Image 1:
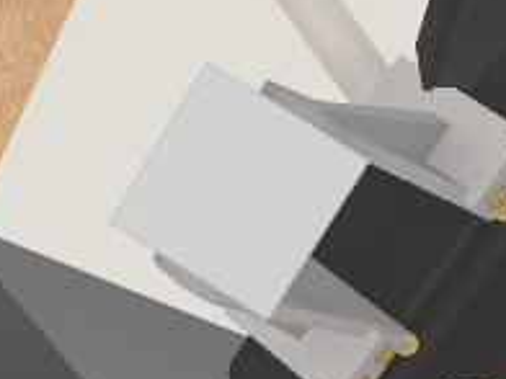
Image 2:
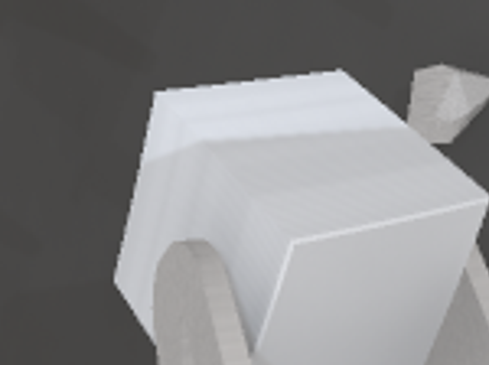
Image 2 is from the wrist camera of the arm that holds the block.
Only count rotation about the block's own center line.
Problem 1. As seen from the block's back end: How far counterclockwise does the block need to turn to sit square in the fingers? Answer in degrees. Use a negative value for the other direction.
1
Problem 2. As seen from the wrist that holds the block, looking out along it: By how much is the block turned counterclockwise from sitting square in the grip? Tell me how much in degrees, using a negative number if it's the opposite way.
-1
